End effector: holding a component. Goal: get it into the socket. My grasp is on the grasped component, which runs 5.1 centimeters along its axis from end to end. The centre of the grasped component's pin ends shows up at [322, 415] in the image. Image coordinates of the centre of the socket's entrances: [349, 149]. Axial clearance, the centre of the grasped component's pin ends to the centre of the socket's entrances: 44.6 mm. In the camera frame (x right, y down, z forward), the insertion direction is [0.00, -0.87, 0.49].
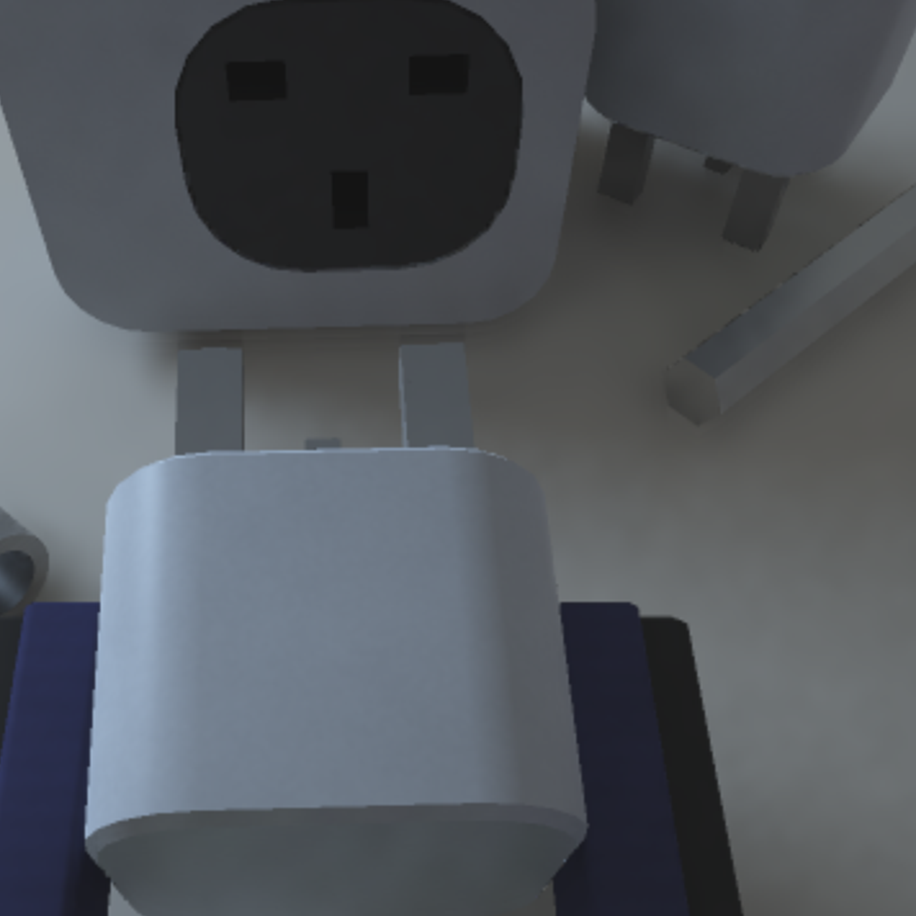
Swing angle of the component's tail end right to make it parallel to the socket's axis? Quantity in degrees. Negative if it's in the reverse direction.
-1.6
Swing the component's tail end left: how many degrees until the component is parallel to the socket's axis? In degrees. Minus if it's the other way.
1.6
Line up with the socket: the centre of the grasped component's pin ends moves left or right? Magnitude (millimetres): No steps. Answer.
3.3 mm right
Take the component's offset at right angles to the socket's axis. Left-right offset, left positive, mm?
3.3 mm
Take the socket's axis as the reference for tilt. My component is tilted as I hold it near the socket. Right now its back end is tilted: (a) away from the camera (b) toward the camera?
a
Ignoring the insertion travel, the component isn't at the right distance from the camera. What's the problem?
It's too far from the camera.
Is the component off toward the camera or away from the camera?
away from the camera
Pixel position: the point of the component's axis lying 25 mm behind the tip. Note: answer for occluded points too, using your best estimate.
[328, 620]
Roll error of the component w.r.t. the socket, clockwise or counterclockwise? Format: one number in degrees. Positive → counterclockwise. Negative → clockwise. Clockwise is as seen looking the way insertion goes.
-2.0
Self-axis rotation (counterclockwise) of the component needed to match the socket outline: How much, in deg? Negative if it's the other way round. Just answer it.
2.0
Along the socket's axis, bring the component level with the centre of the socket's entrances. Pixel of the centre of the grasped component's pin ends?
[323, 155]
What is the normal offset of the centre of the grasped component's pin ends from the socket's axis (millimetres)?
3.4
